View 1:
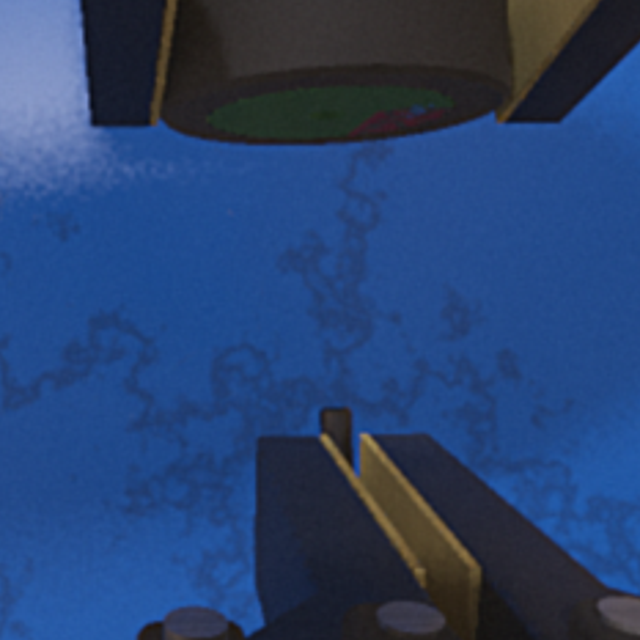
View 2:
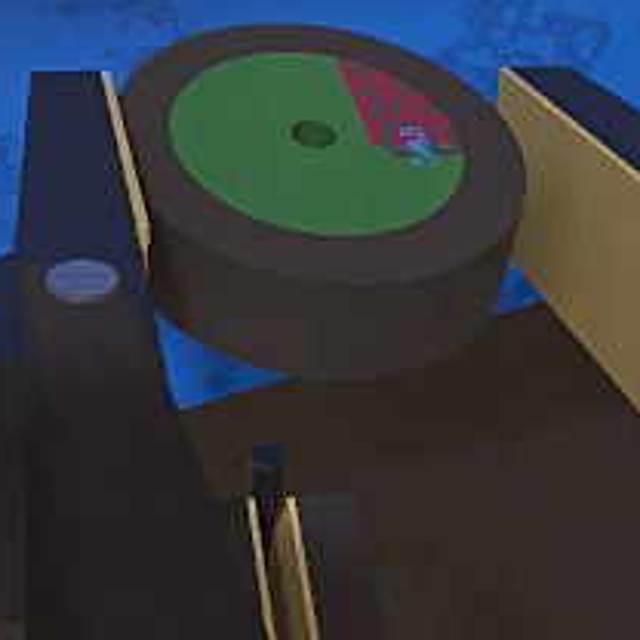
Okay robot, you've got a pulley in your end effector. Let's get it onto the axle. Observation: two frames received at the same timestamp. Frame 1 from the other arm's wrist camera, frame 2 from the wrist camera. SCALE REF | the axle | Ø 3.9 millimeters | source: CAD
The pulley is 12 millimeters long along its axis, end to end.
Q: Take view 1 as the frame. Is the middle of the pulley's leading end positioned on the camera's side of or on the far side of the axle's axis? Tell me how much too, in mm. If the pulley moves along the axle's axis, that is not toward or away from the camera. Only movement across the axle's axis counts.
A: 0.2 mm to the far side
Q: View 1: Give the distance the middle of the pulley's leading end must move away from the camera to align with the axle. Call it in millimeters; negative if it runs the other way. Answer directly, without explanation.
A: -0.2
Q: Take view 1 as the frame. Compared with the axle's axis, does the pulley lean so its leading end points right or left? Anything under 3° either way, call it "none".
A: none
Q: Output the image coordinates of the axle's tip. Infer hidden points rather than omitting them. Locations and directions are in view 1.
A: x=335, y=406
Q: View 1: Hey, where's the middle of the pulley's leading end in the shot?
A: x=328, y=115
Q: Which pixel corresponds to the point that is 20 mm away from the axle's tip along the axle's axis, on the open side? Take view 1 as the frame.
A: x=331, y=238
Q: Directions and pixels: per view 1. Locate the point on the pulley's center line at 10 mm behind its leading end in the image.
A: x=326, y=32
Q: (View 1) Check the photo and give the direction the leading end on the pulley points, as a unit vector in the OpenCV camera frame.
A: [0.02, 1.00, -0.04]
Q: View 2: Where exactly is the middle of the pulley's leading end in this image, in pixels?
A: x=300, y=228
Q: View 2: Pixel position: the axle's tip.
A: x=267, y=454
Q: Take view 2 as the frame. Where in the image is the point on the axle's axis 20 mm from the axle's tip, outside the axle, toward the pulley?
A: x=285, y=332
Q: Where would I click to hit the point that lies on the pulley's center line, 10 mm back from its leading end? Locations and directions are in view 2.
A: x=311, y=153
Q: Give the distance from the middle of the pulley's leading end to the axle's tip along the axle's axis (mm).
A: 34.8
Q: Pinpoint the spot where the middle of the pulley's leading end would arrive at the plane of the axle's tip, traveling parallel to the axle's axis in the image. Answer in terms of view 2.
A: x=267, y=453
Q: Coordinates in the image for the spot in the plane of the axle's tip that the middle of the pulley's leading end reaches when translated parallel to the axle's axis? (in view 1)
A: x=335, y=406
